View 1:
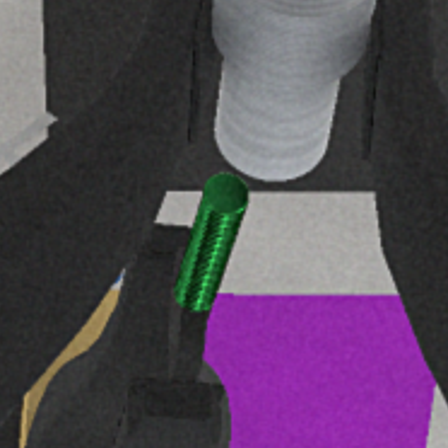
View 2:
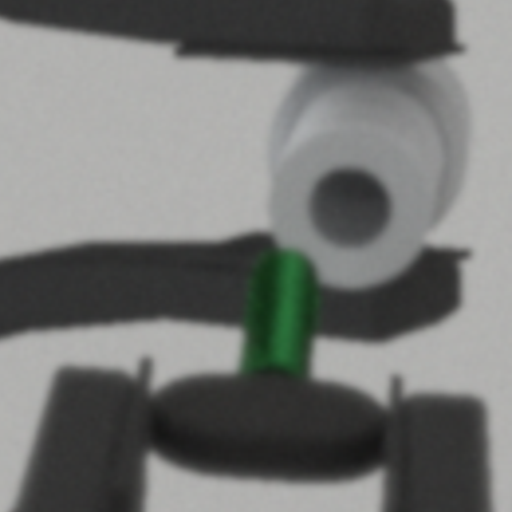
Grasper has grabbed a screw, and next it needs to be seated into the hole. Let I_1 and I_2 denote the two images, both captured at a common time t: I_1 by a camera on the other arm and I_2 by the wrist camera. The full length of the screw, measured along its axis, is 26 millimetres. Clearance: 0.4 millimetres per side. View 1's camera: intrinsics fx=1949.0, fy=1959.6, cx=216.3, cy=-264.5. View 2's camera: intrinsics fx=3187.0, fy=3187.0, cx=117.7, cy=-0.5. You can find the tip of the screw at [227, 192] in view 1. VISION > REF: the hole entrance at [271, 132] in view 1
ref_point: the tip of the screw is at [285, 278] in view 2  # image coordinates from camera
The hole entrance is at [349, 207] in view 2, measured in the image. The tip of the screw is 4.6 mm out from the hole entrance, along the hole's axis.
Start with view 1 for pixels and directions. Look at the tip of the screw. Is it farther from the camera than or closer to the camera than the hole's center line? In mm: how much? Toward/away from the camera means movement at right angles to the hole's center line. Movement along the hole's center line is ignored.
3.5 mm closer

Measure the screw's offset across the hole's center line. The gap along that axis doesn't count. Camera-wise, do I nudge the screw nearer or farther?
farther

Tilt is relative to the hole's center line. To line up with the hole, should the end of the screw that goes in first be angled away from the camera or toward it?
away

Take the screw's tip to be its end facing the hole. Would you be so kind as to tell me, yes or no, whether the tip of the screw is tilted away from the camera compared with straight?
No

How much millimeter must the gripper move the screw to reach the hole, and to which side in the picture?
2.9 mm to the right

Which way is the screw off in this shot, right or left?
It's off to the left.

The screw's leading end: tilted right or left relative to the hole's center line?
right

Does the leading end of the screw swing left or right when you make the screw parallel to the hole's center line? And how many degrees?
5.2° left
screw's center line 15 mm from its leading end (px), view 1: [199, 278]
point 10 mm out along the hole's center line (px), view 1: [260, 199]
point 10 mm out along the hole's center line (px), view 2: [335, 250]
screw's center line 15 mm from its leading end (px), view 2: [274, 375]
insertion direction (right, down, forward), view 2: [0.15, -0.17, 0.97]
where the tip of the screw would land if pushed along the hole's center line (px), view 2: [293, 258]
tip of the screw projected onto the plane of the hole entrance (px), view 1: [231, 161]

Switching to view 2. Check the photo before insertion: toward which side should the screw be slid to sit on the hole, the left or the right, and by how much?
The right, 3.3 mm

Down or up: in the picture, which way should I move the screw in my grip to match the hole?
up

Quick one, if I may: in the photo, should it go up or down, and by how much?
Up, 3.1 mm
